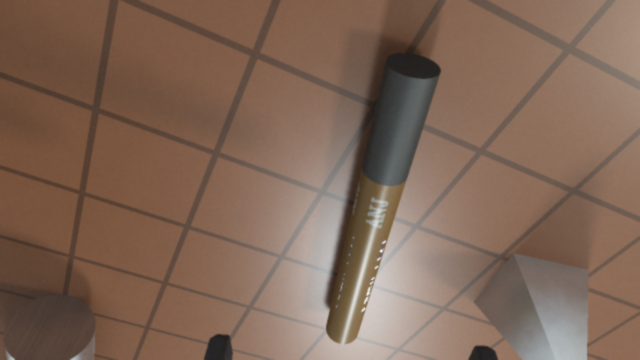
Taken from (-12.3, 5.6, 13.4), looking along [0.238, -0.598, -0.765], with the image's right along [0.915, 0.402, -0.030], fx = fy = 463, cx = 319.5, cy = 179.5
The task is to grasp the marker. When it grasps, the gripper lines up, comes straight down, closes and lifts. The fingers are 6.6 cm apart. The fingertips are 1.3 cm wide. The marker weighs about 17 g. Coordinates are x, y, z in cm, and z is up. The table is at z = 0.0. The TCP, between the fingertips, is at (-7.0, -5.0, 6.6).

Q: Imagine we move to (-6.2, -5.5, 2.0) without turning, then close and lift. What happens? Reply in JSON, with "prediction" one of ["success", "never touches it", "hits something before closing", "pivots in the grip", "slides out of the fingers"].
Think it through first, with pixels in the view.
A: Open fingertips: (271, 242) and (452, 249)
Their height above the table: 2.0 cm
Way in: clear.
Between the pads: nothing. They close 0.4 cm short of it.
Answer: {"prediction": "never touches it"}
